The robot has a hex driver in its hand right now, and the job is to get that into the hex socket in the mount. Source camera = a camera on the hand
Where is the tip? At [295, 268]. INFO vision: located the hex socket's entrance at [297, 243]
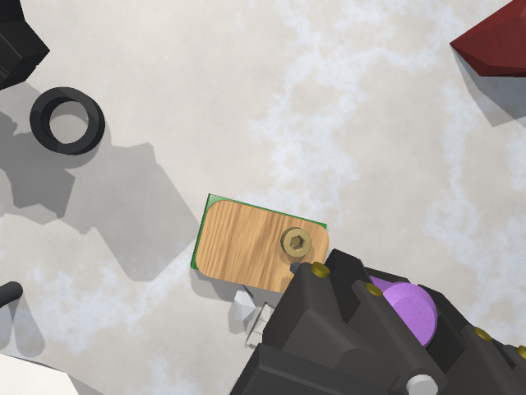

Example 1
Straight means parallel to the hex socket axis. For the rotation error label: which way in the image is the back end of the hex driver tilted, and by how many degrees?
Right, 2.4°

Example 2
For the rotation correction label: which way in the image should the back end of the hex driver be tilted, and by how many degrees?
Left, 2.4°

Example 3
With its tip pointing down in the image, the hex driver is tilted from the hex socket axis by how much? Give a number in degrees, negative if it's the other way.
+5.9

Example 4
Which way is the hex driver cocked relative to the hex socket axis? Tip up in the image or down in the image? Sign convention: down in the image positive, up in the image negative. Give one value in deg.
+5.9

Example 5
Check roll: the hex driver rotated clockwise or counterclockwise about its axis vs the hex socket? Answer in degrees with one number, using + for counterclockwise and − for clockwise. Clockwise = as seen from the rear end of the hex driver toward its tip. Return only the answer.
+2.8

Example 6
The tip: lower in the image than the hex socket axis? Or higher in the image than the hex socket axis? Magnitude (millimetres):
Lower, 13.1 mm

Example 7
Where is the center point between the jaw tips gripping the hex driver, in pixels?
[373, 296]

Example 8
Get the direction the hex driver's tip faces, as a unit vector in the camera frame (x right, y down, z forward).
[-0.19, 0.05, 0.98]

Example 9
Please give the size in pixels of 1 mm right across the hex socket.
1.7

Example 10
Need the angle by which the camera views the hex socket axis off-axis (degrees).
17.3°

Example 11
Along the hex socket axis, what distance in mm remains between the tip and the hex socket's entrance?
5.9 mm

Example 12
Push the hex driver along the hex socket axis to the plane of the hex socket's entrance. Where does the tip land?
[292, 265]
